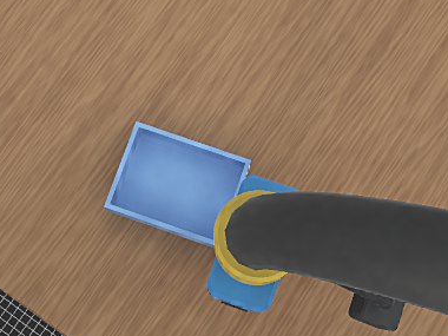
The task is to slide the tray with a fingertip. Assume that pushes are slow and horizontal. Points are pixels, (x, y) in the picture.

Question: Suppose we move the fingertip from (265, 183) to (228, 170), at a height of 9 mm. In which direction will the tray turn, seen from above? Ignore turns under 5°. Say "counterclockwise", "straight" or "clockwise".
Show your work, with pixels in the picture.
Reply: In the picture, it goes mostly left.
The center of mass is at (178, 186).
The push's line passes above the center of mass.
Pushing left, above the center of mass, turns it counterclockwise.
Answer: counterclockwise
